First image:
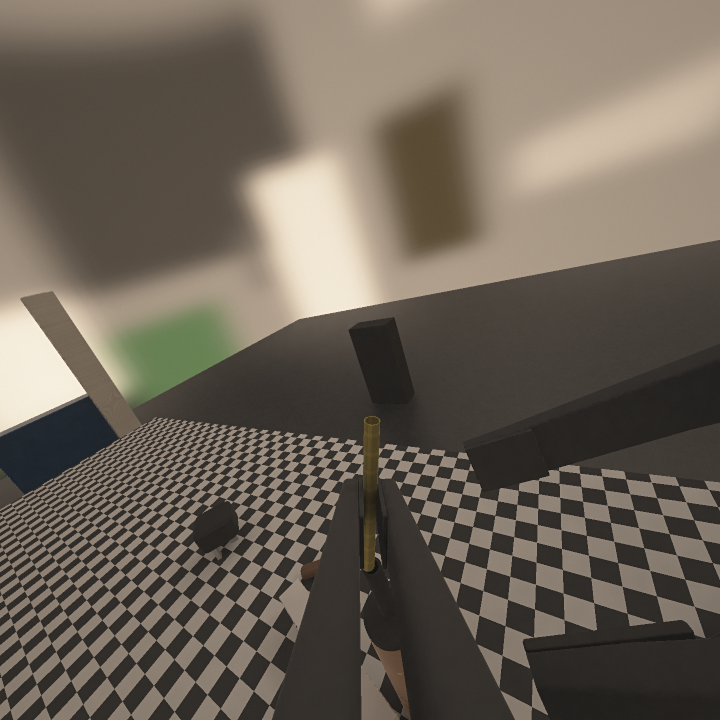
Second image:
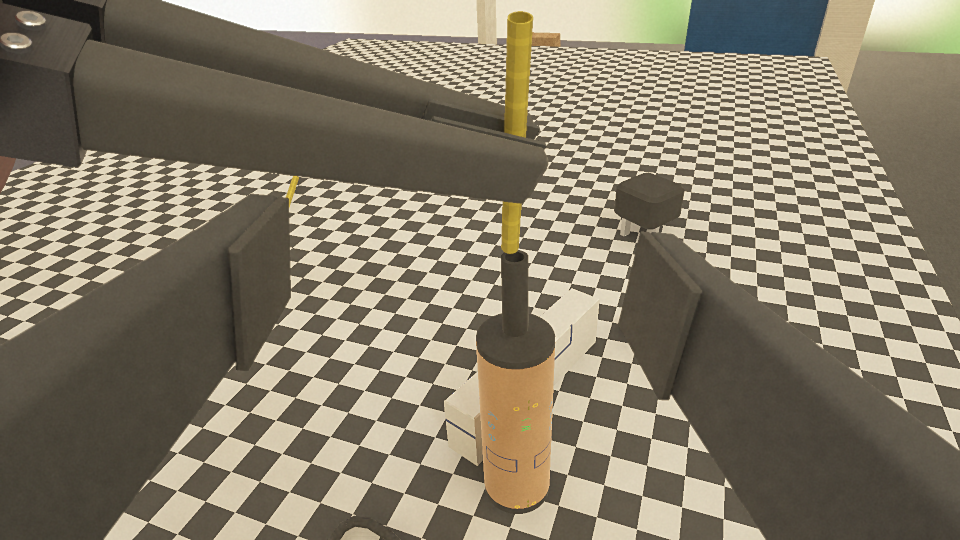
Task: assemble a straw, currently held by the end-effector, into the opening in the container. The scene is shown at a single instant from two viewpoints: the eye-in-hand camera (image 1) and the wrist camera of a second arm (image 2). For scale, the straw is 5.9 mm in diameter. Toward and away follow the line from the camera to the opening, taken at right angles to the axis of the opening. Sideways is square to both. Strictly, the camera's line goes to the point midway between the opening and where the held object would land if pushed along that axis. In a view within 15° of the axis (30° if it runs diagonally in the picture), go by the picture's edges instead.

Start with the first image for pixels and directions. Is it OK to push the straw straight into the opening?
Not yet. Tilt the straw's top 16 degrees to the left and 8 degrees further from the camera, pivoting on its tip. Move the straw 1.2 mm to the right and 1.0 mm further from the camera. Then push it straight in.

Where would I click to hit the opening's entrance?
(371, 566)

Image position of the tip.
(368, 565)

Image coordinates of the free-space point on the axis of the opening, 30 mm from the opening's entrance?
(352, 521)

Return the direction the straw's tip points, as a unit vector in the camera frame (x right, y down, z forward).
[-0.01, 0.93, 0.38]

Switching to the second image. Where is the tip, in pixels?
(510, 247)

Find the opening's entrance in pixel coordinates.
(514, 256)

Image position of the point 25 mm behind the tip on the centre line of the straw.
(512, 191)

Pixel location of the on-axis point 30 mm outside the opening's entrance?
(513, 174)

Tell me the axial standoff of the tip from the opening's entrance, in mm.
3.6

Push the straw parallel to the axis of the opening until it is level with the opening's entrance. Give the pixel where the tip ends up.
(510, 256)

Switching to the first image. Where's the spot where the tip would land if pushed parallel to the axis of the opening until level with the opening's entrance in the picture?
(370, 570)

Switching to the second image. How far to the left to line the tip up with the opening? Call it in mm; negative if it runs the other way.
-1.5

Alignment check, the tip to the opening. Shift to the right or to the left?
Right
